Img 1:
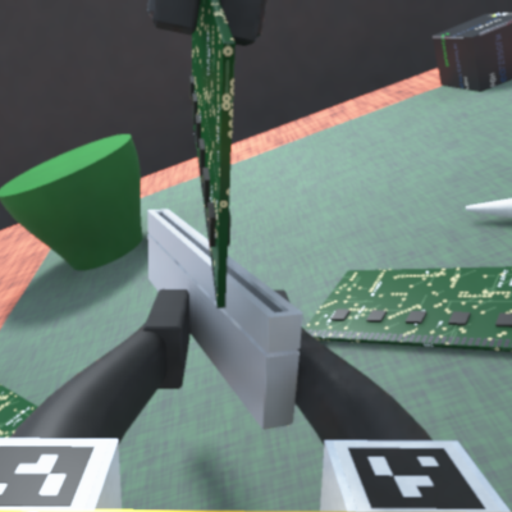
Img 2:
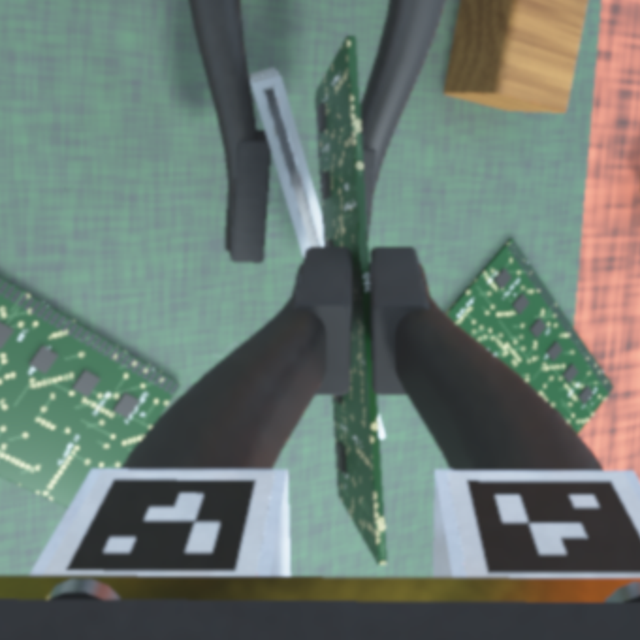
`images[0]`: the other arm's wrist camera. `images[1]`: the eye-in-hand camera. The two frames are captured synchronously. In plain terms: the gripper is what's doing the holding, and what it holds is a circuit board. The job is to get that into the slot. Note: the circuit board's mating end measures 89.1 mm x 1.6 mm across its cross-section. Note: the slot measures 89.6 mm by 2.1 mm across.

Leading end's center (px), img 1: (205, 192)
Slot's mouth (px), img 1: (203, 247)
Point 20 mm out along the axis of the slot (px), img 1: (205, 166)
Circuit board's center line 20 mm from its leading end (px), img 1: (205, 110)
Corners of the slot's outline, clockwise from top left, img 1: (157, 212), (164, 212), (282, 306), (272, 308)
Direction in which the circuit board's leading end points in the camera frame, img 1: [-0.02, 0.77, 0.63]
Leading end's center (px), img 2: (329, 292)
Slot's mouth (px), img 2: (323, 273)
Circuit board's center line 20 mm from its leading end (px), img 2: (343, 294)
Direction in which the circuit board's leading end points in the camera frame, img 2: [-0.16, 0.04, 0.99]
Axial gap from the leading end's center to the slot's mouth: 0.0139 m
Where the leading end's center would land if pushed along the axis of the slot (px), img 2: (323, 273)
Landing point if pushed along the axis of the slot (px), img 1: (203, 247)
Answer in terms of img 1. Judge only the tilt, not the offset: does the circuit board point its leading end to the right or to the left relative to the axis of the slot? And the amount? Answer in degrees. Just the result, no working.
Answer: 1° right
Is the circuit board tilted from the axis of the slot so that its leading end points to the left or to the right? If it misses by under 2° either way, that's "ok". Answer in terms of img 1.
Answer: ok
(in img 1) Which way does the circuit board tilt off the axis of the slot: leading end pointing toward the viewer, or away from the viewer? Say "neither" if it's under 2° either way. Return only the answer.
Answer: Away
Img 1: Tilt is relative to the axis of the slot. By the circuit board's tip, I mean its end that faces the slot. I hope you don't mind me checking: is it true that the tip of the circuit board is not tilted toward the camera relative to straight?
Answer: Yes
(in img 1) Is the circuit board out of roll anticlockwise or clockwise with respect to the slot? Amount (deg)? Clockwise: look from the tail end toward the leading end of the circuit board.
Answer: 14° clockwise
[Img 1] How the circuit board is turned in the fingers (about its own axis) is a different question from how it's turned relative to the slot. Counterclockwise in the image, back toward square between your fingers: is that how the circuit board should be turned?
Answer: No
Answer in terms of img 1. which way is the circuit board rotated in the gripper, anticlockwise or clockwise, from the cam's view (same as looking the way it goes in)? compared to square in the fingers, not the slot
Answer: anticlockwise
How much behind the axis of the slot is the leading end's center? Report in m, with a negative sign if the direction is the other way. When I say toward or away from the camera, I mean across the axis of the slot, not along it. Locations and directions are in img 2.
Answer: 0.0000
